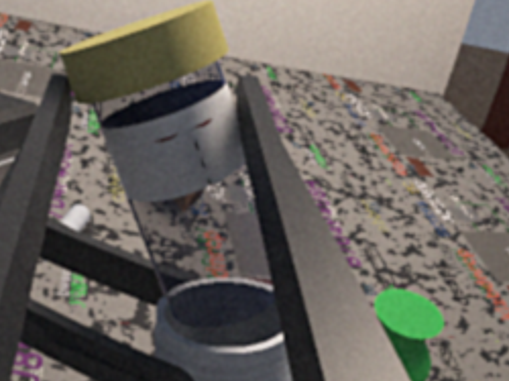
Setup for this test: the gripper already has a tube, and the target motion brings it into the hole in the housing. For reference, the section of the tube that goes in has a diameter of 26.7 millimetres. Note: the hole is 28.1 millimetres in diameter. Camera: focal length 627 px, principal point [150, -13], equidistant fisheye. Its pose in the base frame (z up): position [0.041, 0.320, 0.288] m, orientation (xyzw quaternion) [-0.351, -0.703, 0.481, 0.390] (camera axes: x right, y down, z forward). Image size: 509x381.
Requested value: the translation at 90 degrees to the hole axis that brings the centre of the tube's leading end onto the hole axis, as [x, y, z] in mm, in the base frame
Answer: [0.6, -0.3, 0.0]
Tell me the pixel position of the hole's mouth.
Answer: [227, 311]
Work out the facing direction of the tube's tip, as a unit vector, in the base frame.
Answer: [-0.04, 0.56, -0.83]
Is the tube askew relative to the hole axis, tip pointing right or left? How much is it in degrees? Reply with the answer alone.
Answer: right, 20°
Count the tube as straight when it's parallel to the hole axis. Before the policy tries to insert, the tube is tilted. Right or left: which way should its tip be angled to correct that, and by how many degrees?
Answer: Left, 20 degrees
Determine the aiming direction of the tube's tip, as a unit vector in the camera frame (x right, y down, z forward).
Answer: [0.33, 0.95, 0.01]
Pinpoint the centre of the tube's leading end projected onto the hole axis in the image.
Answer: [228, 296]
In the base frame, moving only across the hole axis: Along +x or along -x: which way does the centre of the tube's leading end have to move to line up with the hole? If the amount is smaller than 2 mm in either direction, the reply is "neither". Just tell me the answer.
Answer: neither
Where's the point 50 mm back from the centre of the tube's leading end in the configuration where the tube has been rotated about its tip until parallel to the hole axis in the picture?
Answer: [241, 72]
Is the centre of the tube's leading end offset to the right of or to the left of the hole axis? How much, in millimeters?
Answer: 0 mm
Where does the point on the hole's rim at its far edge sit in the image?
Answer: [229, 281]
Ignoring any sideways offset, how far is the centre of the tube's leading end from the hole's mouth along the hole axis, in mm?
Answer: 4 mm
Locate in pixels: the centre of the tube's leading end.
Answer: [230, 295]
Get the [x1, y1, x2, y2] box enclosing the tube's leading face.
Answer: [178, 266, 284, 327]
